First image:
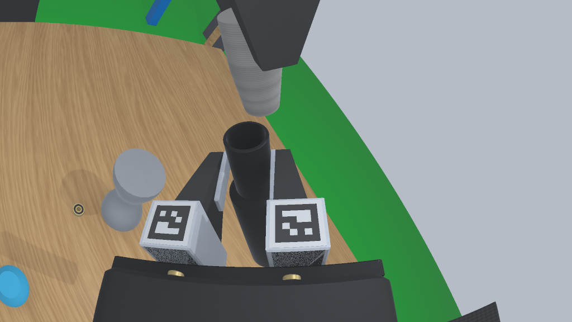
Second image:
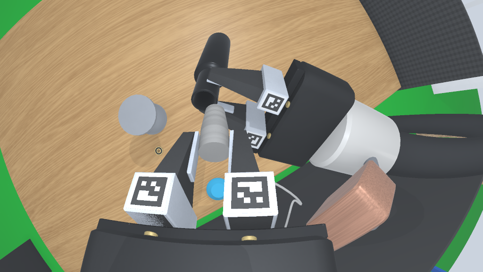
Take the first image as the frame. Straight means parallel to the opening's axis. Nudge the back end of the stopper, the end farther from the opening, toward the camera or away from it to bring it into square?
Away from it
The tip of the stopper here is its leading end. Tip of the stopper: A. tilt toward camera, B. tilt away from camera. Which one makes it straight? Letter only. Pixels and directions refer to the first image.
A
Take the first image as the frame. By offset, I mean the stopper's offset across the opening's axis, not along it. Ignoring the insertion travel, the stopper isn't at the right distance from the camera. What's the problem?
It's too close to the camera.
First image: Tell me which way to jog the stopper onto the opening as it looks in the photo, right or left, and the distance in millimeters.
Left, 7 millimeters
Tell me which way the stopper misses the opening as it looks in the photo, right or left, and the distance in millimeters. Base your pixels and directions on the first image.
Right, 7 millimeters
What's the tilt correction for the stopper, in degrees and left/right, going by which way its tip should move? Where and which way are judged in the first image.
2° left
